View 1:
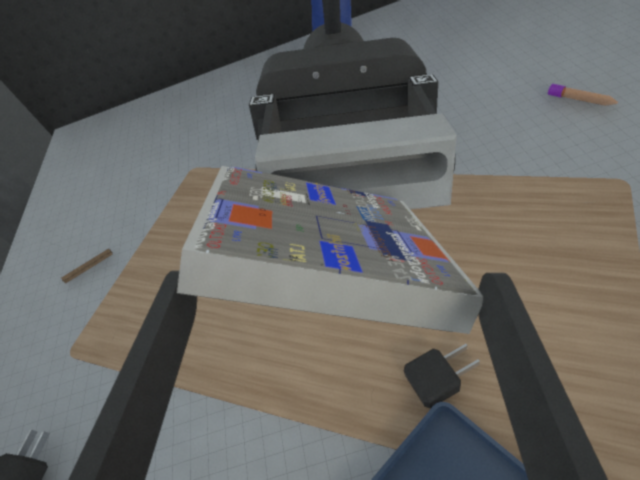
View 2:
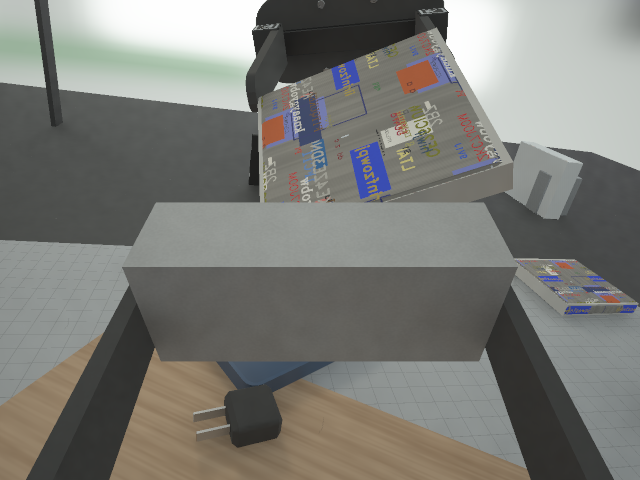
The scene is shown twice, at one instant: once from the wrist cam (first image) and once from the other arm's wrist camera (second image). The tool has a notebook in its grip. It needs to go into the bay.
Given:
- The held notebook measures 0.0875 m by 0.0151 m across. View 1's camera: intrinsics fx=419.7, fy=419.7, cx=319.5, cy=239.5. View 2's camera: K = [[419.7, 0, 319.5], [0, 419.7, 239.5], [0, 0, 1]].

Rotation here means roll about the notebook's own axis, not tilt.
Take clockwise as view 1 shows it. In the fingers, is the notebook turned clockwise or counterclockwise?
Clockwise

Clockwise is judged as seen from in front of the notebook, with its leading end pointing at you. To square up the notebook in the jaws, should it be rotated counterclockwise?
No

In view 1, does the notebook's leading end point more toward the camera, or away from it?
Away

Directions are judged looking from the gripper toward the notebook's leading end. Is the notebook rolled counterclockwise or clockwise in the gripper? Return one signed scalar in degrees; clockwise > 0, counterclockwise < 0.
14
